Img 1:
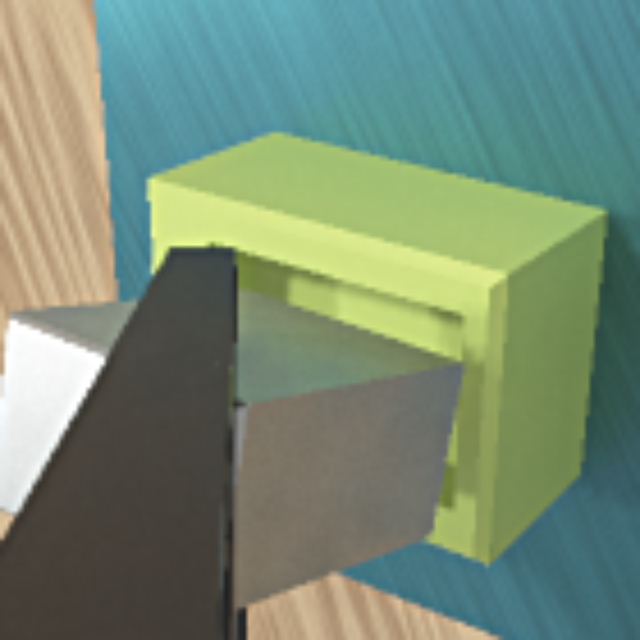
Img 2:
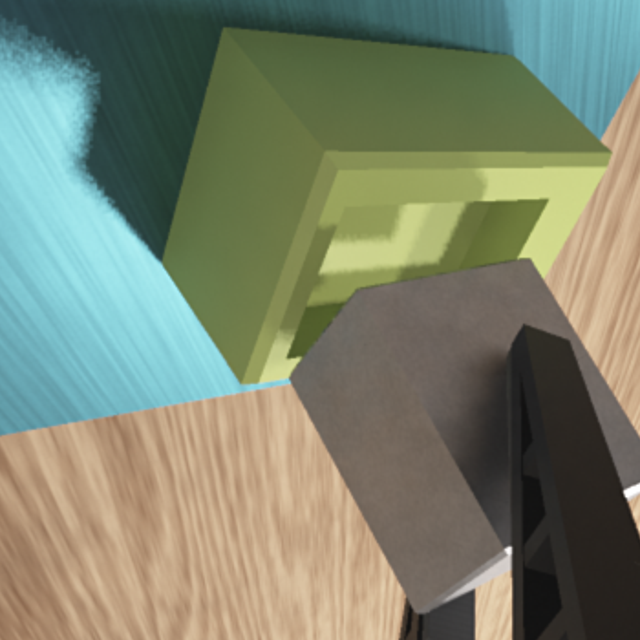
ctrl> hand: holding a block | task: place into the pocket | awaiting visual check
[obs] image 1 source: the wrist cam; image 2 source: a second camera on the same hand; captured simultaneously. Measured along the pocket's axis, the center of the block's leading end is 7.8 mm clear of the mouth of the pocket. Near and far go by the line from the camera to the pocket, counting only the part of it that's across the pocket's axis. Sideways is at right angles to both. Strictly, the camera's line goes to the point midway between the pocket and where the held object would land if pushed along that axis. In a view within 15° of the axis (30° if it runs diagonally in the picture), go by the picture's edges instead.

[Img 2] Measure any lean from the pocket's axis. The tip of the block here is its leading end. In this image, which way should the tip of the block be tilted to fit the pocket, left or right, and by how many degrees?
Left, 8 degrees
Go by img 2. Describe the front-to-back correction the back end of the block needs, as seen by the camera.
Leaning toward the camera
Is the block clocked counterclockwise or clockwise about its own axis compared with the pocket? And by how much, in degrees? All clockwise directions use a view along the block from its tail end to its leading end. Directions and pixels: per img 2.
0°
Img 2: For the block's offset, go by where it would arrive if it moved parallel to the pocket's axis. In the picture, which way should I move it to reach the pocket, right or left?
right
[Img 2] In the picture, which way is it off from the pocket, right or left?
left
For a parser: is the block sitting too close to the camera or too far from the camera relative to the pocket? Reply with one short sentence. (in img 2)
It is too close to the camera.
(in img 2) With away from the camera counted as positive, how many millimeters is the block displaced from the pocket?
-6 mm
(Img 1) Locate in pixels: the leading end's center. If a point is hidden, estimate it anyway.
(342, 408)
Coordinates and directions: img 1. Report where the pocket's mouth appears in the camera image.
(329, 374)
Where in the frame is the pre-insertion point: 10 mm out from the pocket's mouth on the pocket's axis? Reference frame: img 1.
(288, 400)
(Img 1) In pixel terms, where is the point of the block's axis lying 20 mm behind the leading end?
(246, 429)
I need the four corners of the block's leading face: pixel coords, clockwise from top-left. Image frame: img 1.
(258, 296), (462, 366), (431, 527), (236, 446)
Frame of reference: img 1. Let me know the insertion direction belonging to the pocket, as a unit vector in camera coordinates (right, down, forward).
[0.49, -0.37, 0.79]
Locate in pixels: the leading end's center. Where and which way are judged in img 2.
(410, 312)
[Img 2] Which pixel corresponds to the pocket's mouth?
(422, 276)
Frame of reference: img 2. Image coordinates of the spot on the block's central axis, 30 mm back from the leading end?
(501, 469)
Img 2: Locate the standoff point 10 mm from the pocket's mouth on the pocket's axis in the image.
(453, 315)
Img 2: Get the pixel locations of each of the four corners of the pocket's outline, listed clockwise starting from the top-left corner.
(344, 206), (550, 198), (479, 328), (285, 359)
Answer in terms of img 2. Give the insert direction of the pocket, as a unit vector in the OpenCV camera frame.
[-0.57, -0.71, 0.40]
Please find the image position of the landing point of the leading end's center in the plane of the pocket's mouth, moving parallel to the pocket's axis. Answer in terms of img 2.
(385, 281)
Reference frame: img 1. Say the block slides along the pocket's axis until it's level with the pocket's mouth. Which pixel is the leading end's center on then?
(373, 387)
